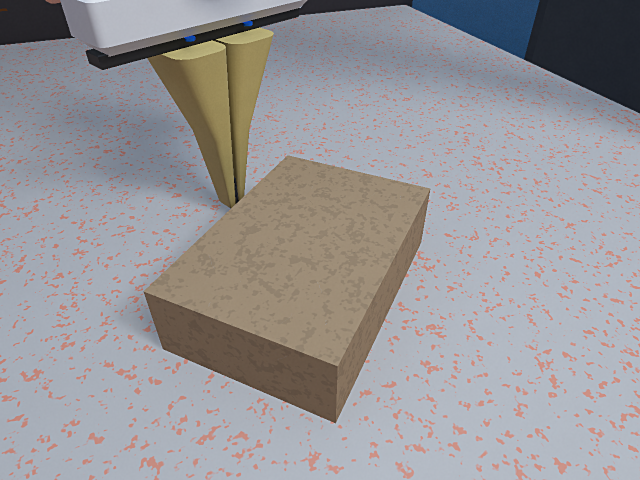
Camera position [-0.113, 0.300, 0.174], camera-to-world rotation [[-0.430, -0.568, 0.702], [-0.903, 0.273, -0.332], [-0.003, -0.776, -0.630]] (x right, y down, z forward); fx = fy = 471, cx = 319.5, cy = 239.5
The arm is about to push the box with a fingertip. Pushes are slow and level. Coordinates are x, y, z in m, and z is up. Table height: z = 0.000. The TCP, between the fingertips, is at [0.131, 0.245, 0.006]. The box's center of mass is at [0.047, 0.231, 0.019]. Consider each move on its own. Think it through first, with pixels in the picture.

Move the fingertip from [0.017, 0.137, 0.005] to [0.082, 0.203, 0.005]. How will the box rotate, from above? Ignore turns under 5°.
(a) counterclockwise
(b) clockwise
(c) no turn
Center of mass: [306, 262]
Path: [489, 264] to [326, 229]
Looking along the push, its line passes 0.045 m right of the center of mass.
Pushing on the right turns it counterclockwise.
Answer: a

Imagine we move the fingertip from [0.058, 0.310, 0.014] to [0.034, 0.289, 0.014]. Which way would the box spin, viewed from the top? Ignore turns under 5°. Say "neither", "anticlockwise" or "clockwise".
Center of mass: [306, 262]
Path: [140, 305] to [200, 326]
Looking along the push, its line passes 0.052 m right of the center of mass.
Pushing on the right turns it counterclockwise.
Answer: anticlockwise

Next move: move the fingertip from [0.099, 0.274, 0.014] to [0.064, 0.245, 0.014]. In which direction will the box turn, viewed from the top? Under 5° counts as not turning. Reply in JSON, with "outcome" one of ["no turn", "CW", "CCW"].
Center of mass: [306, 262]
Path: [197, 234] to [269, 257]
Looking along the push, its line passes 0.001 m left of the center of mass.
That leaves almost no lever to turn it.
Answer: {"outcome": "no turn"}

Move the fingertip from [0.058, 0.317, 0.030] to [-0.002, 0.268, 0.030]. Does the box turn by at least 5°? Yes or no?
Center of mass: [306, 262]
Path: [115, 284] to [271, 345]
Looking along the push, its line passes 0.059 m right of the center of mass.
Pushing on the right turns it counterclockwise.
Answer: Yes

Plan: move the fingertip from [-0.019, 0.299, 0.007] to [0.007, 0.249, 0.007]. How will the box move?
Center of mass: [306, 262]
Path: [213, 449] to [307, 349]
Looking along the push, its line passes 0.027 m right of the center of mass.
Pushing on the right turns it counterclockwise.
Answer: It slides, and turns counterclockwise by about 10° (seen from above).

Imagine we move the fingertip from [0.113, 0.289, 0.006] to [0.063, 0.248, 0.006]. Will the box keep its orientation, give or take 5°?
Center of mass: [306, 262]
Path: [166, 238] to [266, 271]
Looking along the push, its line passes 0.003 m right of the center of mass.
That leaves almost no lever to turn it.
Answer: Yes.
